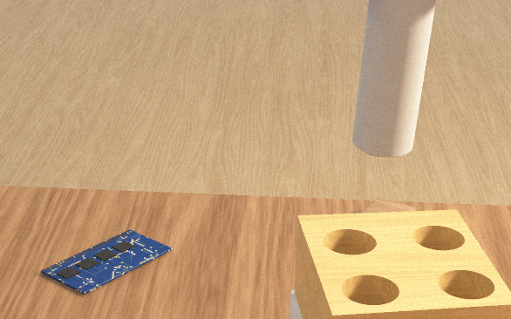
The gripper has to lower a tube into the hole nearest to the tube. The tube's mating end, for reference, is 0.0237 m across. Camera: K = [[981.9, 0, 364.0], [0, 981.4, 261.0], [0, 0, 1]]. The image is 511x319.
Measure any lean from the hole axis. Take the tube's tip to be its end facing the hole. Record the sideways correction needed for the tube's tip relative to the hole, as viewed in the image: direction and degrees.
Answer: Right, 3°
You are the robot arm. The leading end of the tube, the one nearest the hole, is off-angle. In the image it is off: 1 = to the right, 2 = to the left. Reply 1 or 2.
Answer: 2
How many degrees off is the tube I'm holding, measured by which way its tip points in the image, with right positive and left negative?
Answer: -3°
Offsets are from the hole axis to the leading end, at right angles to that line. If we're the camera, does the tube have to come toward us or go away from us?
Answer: toward us
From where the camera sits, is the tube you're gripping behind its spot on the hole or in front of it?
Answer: Behind
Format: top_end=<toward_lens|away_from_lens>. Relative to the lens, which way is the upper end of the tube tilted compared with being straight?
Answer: top_end=toward_lens
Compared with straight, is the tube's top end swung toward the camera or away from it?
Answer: The top end is swung toward the camera.
